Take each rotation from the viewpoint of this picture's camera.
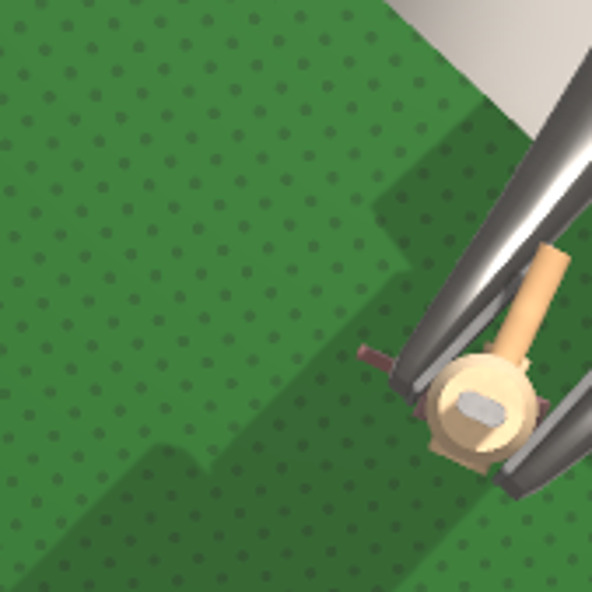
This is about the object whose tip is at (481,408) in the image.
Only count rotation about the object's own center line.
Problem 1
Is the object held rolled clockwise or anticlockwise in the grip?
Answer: Anticlockwise
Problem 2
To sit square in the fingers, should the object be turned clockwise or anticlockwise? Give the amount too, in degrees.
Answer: 17 degrees clockwise
